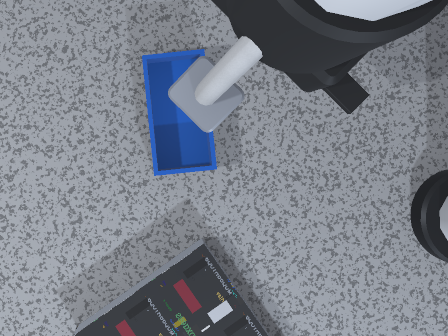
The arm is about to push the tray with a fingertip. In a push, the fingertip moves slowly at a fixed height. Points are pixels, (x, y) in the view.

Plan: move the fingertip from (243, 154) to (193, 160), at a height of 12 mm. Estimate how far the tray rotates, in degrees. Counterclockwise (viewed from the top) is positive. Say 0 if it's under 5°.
-21
